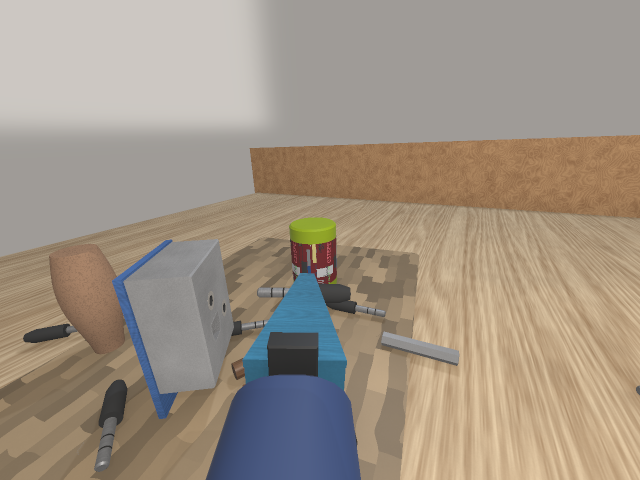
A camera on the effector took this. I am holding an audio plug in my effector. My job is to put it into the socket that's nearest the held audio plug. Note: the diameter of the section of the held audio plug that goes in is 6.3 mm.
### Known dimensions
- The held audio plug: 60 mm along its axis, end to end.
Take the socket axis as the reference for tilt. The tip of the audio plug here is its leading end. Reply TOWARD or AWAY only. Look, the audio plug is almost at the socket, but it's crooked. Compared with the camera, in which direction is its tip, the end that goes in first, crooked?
AWAY
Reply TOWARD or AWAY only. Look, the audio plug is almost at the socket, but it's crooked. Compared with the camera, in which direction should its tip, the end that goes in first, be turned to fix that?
TOWARD
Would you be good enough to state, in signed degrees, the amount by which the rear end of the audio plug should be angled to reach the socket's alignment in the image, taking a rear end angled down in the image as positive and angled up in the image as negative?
-6°
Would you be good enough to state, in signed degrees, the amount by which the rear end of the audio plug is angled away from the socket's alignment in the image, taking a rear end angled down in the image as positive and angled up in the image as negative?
+6°
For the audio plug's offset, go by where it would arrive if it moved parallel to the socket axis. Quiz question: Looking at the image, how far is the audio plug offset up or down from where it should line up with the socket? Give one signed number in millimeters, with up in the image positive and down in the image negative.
+2.8 mm
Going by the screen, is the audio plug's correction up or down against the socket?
The correction is down on the screen.
